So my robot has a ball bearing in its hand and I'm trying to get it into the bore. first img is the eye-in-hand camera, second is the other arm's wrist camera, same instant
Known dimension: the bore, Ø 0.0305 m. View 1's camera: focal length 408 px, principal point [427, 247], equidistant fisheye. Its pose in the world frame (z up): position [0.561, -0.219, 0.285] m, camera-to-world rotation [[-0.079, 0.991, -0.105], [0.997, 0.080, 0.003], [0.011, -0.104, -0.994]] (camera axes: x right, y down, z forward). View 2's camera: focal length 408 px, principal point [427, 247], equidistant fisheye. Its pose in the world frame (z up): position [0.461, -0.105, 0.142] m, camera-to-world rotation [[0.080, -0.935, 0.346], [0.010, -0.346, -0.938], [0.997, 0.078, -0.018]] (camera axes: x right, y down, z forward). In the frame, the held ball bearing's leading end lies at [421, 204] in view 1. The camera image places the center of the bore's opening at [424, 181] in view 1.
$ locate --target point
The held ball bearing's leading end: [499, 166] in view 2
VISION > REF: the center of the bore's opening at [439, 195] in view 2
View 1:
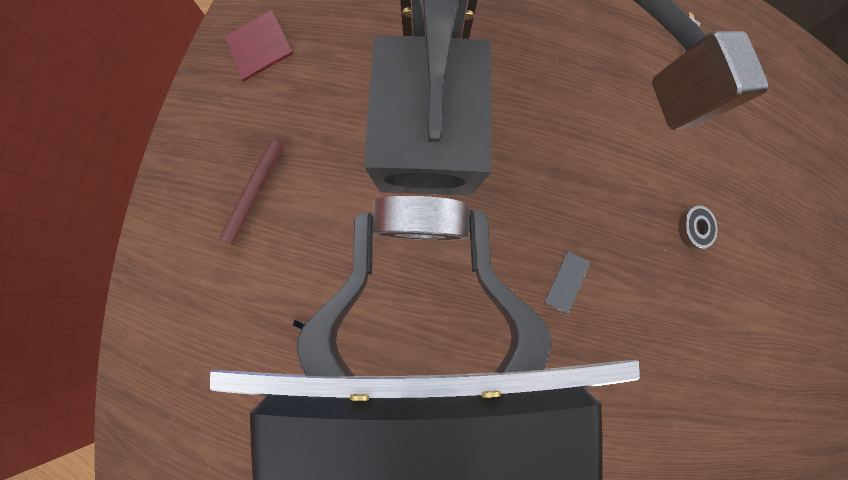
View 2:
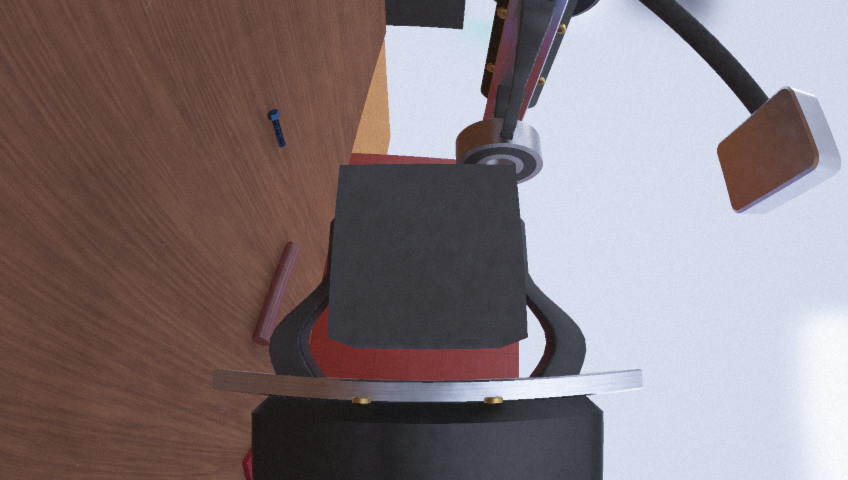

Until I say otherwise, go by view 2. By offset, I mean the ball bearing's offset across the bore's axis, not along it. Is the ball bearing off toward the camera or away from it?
away

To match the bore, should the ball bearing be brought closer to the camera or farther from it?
Closer
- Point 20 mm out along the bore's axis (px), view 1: [422, 236]
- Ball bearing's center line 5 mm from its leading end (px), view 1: [421, 220]
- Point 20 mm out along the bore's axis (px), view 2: [438, 143]
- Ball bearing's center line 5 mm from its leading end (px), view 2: [498, 154]
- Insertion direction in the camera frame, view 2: [0.00, 0.95, -0.30]
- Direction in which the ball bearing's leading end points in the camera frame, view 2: [-0.02, 0.95, -0.32]
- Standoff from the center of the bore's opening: 1.11 cm
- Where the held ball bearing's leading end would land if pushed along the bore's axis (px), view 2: [502, 196]
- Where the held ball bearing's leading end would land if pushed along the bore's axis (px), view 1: [423, 169]
